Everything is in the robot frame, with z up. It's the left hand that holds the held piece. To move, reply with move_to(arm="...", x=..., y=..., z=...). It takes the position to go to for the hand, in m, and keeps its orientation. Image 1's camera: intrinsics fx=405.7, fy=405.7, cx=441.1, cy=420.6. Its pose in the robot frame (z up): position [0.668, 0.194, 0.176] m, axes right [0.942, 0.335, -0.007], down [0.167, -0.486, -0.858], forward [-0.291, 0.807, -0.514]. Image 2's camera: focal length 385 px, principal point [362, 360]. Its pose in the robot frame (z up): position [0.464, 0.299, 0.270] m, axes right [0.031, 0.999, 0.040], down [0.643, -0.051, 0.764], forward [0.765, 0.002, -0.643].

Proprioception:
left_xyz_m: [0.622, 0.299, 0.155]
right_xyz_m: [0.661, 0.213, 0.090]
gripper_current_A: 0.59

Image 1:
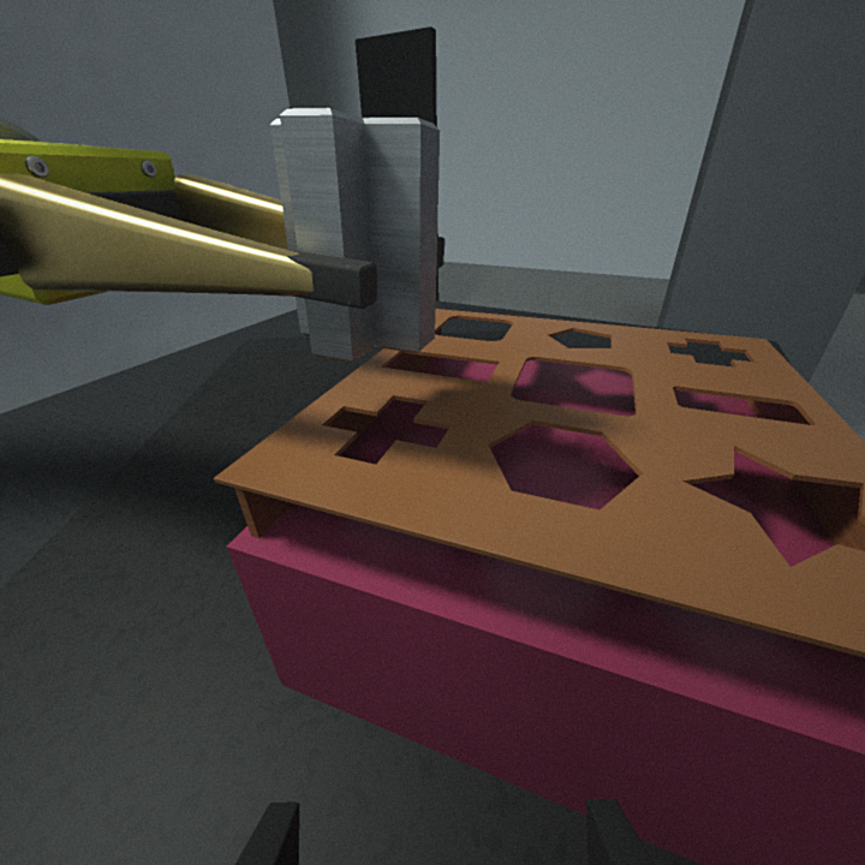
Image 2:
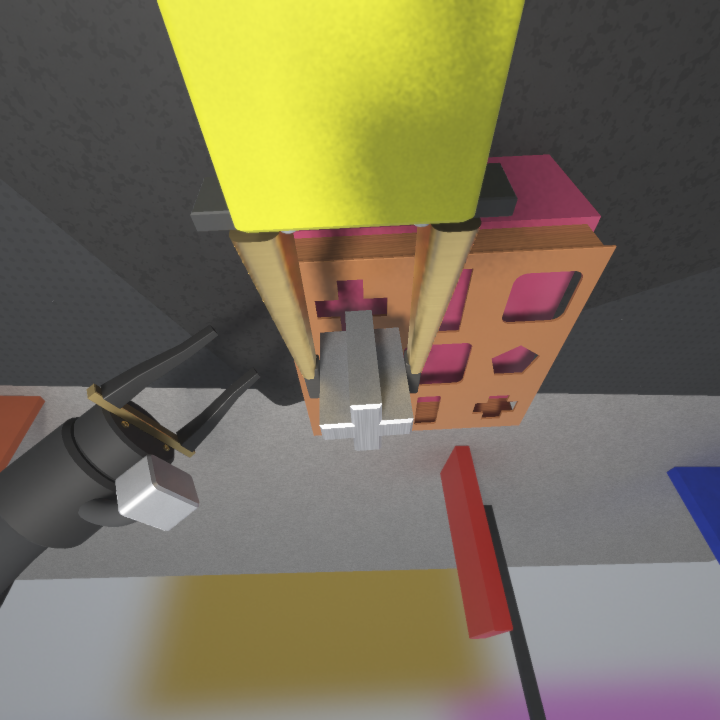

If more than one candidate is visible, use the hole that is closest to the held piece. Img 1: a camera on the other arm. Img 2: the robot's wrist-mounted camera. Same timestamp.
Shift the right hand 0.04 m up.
move_to(arm="right", x=0.661, y=0.213, z=0.130)
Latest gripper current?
0.59 A
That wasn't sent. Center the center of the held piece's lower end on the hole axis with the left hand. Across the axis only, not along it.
move_to(arm="left", x=0.628, y=0.295, z=0.155)
